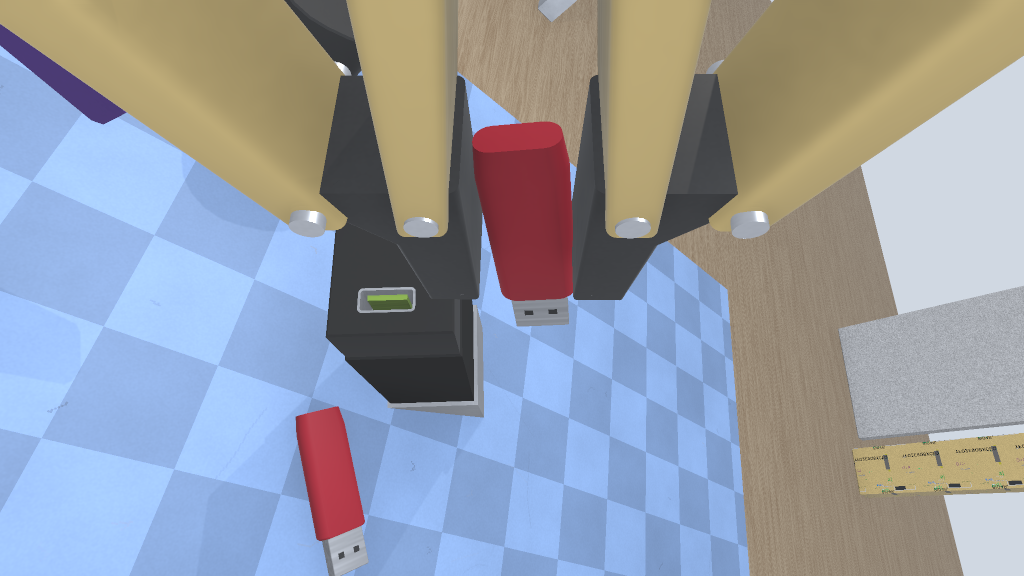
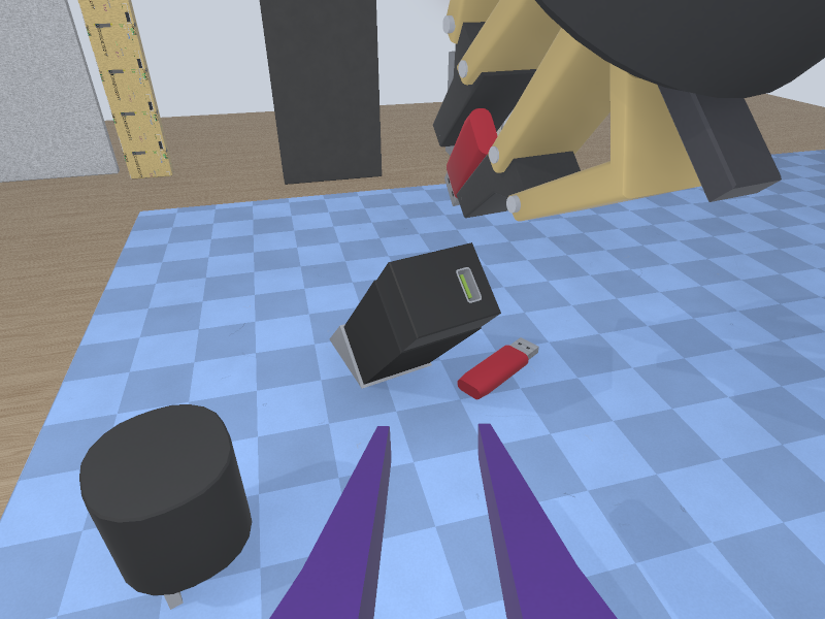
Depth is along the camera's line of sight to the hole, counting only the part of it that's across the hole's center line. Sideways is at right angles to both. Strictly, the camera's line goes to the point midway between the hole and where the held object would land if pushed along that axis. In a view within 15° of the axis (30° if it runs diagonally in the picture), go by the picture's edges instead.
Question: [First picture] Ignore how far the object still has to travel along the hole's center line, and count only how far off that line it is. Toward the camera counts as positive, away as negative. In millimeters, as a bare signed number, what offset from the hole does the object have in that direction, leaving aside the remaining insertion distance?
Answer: 13.8
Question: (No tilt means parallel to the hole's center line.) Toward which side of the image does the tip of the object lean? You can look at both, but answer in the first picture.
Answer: Right
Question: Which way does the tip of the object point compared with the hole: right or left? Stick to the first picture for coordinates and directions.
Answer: Right
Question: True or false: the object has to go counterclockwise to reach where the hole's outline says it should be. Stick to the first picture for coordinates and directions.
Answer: True.
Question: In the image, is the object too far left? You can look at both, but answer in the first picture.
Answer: No
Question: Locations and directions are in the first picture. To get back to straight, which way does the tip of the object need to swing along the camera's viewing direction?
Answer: Away from the camera
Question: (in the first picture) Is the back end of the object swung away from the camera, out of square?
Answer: Yes
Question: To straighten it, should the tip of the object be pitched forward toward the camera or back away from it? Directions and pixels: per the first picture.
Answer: The tip should be pitched back away from the camera.
